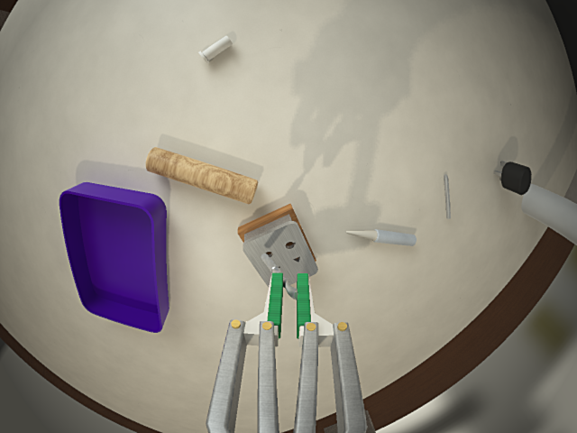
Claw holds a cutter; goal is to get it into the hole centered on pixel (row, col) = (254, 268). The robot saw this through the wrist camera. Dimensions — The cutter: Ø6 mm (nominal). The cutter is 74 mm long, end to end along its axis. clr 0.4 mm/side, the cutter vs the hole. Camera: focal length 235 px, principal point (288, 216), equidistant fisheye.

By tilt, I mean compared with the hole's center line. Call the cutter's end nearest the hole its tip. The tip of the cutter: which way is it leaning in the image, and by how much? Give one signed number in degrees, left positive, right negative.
11°

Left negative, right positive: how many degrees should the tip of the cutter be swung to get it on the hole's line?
11°

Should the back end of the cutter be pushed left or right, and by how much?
Left, 11°

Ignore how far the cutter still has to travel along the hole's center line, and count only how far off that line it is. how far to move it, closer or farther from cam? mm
farther, 5.3 mm

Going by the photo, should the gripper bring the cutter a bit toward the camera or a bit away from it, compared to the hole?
A bit away from the camera, 5.3 mm.

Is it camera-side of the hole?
Yes.

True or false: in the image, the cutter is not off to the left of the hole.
False

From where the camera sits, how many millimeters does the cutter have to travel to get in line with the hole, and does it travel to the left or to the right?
4.0 mm, to the right

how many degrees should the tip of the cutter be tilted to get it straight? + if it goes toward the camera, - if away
+19°

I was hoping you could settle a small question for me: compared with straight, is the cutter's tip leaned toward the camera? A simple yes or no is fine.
No

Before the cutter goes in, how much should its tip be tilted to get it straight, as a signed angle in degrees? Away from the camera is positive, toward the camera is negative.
-19°
